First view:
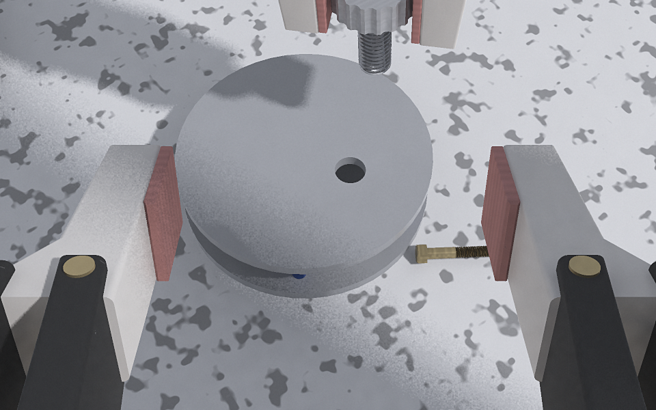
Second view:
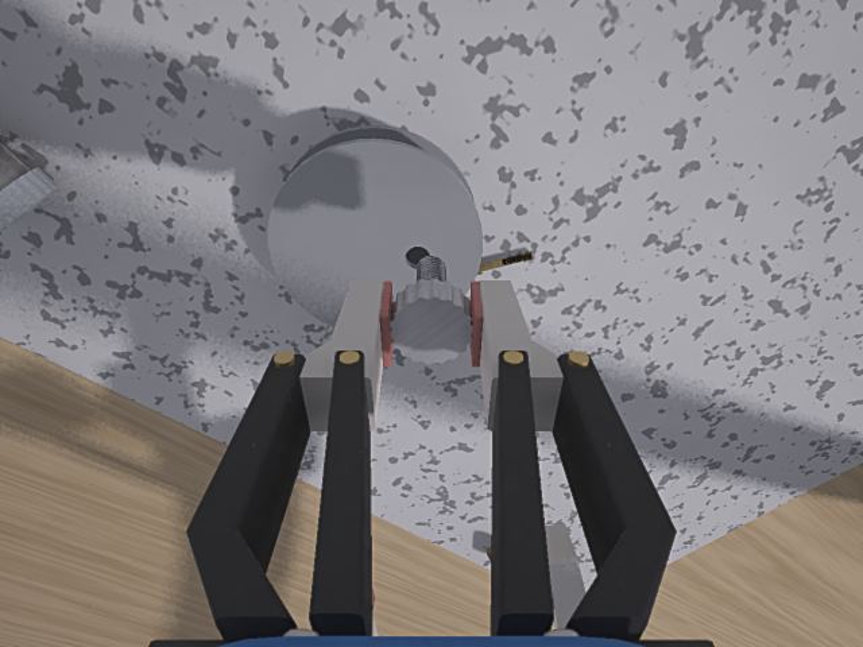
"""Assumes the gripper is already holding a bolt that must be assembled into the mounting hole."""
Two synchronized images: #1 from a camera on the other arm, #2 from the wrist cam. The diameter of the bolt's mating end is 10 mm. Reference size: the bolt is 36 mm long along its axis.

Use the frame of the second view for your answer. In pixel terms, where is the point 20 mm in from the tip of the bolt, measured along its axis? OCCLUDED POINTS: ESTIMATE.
[431, 301]
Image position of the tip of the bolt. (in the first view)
[374, 63]
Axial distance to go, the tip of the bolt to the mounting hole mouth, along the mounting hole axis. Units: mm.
36.7 mm
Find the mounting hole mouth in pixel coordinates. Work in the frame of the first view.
[350, 170]
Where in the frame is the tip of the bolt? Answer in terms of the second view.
[431, 267]
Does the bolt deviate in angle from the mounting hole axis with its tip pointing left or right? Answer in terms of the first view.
right
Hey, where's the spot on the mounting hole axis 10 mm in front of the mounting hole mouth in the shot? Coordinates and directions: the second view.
[418, 269]
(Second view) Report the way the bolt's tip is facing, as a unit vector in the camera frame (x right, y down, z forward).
[0.00, -0.59, 0.80]
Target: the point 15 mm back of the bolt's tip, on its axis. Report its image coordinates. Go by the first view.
[374, 29]
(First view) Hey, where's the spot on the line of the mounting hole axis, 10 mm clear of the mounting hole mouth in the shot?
[350, 152]
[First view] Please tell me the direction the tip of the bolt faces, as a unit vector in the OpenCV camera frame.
[0.05, 0.49, 0.87]
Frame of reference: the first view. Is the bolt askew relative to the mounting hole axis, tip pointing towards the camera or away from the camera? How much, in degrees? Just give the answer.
1° away
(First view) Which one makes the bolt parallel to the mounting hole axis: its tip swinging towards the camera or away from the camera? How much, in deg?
1° towards
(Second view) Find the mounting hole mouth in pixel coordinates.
[417, 257]
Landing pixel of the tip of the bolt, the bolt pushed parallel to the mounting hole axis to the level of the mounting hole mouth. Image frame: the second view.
[427, 222]
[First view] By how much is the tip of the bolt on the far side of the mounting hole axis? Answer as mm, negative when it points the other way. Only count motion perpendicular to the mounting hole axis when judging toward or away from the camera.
14.7
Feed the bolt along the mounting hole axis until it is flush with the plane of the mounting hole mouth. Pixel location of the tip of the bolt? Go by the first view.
[370, 134]
